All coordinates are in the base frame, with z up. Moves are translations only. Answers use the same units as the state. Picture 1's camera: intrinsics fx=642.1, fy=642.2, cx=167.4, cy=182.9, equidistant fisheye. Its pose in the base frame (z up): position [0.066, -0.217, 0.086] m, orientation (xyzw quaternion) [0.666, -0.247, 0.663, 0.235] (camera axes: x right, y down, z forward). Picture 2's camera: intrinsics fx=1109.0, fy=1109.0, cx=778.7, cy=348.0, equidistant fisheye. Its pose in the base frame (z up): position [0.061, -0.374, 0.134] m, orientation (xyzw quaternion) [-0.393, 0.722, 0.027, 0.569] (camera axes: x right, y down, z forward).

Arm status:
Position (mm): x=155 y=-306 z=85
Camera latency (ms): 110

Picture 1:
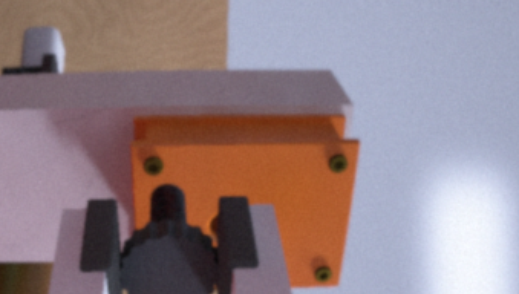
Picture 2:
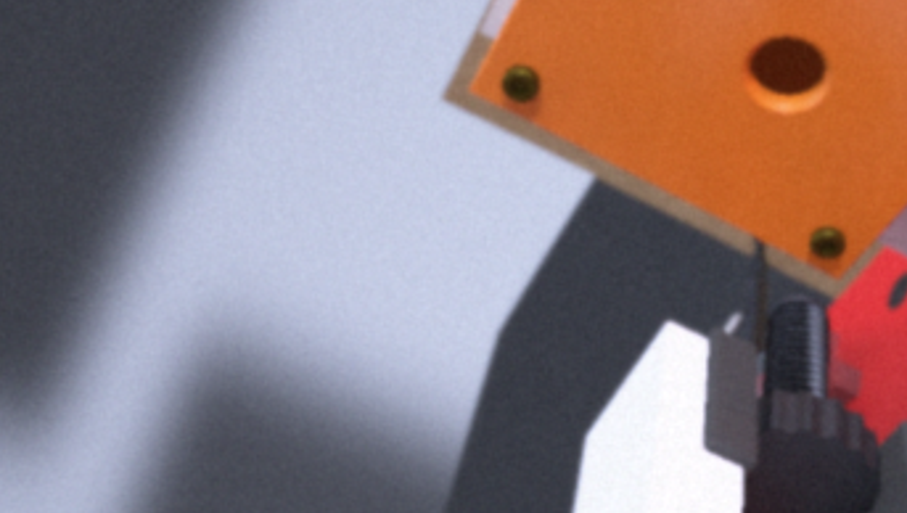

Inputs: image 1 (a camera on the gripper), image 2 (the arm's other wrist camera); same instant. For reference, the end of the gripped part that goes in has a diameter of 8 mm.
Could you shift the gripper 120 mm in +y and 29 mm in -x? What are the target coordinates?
x=126 y=-186 z=85

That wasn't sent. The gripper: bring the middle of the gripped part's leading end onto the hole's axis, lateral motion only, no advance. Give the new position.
x=152 y=-325 z=100
